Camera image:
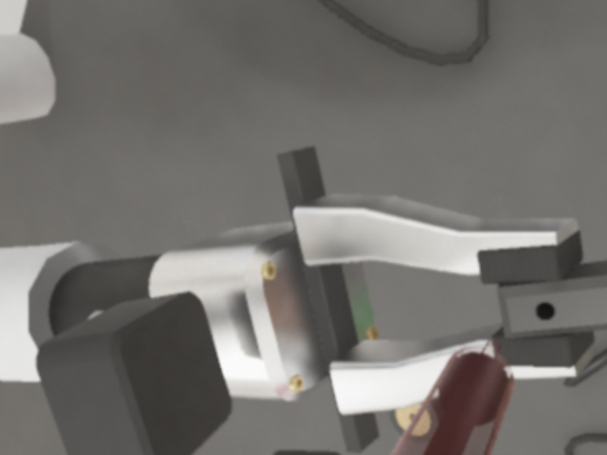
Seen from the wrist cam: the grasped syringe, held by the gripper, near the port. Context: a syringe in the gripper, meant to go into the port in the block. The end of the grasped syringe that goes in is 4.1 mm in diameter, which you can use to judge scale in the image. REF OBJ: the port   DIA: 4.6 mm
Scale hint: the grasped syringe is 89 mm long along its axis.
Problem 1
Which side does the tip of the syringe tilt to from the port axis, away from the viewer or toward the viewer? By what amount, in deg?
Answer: 1° away
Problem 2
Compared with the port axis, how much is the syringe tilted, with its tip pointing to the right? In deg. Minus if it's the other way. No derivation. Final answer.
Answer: 0
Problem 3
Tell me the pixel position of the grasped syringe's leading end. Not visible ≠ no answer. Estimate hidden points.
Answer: (493, 347)
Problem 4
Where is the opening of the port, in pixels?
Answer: (545, 311)
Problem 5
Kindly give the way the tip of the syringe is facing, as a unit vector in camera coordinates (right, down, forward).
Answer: [0.30, -0.30, 0.91]
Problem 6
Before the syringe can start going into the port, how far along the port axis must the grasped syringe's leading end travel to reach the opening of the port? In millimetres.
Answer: 26.8 mm
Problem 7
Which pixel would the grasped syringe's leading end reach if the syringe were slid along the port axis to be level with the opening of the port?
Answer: (512, 306)
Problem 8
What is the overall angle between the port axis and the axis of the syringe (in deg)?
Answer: 1
